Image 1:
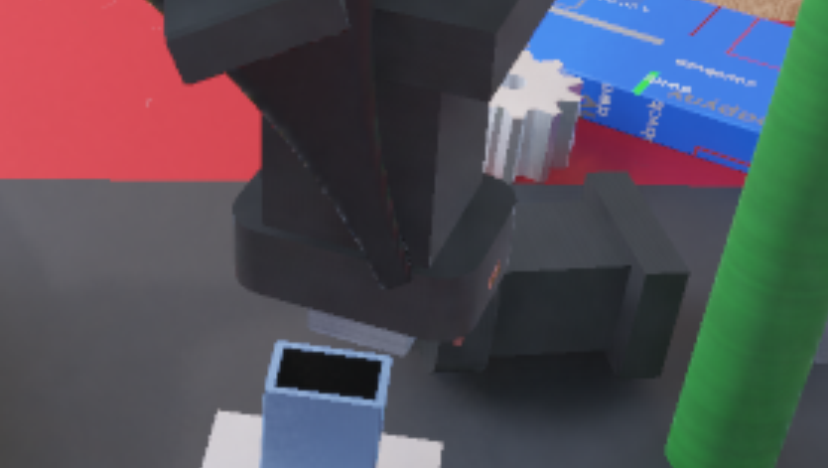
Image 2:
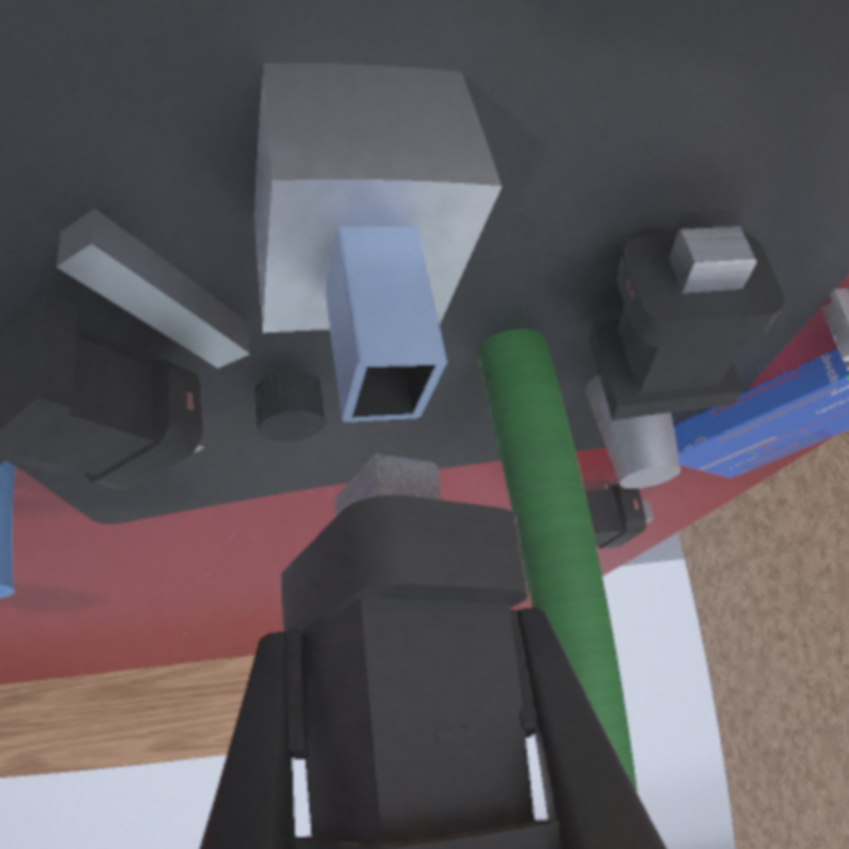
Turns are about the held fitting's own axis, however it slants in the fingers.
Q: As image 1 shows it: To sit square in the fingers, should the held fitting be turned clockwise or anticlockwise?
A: Anticlockwise

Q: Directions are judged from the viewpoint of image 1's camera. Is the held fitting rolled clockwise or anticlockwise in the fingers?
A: Clockwise

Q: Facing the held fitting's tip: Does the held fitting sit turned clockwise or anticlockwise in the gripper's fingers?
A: Anticlockwise

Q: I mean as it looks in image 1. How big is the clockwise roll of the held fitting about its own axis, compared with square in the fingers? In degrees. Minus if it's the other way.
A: +28
